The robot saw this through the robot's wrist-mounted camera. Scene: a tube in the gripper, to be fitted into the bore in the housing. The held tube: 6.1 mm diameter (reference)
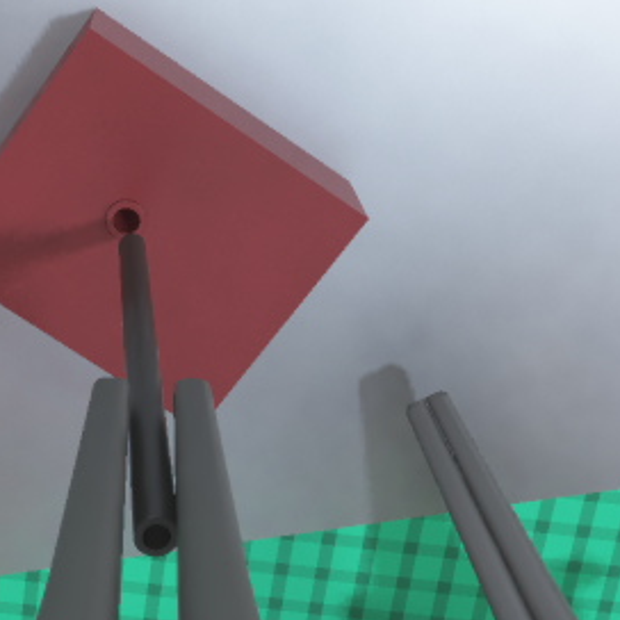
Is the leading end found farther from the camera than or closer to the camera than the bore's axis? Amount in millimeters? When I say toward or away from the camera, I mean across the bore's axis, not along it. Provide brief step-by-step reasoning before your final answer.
Leading end at (132, 245), bore at (126, 221)
Gap along the axis ≈ 14.2 mm
Pushed straight in, it lands at (133, 222)
Its miss has a component of 0.5 px farther from the camera
Scale that way ≈ 3.91 px/mm
Offset = 0.5 / 3.91 = 0.1 mm
Answer: 0.1 mm farther
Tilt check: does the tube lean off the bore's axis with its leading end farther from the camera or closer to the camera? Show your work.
If it were straight, the tube would be seen about 23° from end-on
It's seen about 21° from end-on
Its tail end leans 23 - 21 = 2° closer to the camera, so its leading end points farther from the camera
Answer: farther
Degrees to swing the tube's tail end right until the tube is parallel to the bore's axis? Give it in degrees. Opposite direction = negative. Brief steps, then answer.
Leading end at (132, 245)
50 mm back along its center line: (140, 344)
If it were straight, that would be at (125, 353)
The difference has a component of 14.5 px right
At about 5.52 px/mm, that's 14.5 / 5.52 = 2.6 mm
Its tail end leans asin(2.6 / 50) = 3° that way, so its leading end points left
Answer: -3
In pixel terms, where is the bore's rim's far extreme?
(125, 234)
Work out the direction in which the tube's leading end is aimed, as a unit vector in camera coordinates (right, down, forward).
[-0.04, -0.21, 0.98]
